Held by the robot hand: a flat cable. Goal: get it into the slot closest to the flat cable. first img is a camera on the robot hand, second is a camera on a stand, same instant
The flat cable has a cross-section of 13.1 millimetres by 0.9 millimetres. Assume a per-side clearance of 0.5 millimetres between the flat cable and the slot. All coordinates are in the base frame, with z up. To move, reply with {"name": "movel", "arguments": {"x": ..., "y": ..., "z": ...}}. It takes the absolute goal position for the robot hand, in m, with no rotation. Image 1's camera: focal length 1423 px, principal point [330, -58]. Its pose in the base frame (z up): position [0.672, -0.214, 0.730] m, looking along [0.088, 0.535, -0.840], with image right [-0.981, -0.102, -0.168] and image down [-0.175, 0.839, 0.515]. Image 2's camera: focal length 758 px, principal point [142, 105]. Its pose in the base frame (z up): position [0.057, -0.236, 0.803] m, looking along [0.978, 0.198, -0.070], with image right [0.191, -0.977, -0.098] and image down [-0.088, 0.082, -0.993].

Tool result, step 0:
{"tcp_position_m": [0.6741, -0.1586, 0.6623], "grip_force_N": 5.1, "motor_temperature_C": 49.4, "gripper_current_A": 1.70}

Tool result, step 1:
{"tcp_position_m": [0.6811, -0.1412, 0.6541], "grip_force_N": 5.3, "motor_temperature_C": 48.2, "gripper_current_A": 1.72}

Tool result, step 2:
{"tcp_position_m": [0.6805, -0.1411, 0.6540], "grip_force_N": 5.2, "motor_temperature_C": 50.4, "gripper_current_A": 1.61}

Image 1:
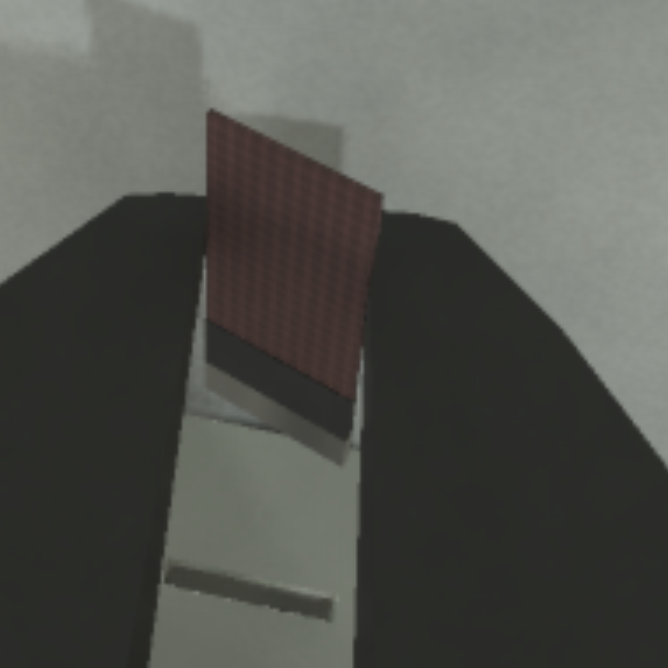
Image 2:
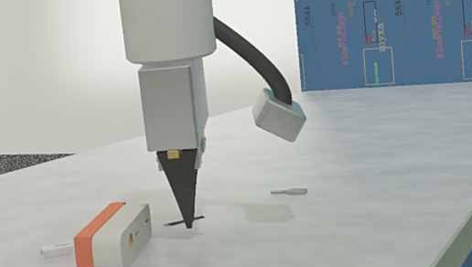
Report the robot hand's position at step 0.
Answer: [0.6741, -0.1586, 0.6623]

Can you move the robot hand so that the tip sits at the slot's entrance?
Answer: {"name": "movel", "arguments": {"x": 0.6805, "y": -0.1255, "z": 0.6587}}

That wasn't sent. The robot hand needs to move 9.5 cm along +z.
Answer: {"name": "movel", "arguments": {"x": 0.6805, "y": -0.1411, "z": 0.7490}}

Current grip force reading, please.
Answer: 5.2 N
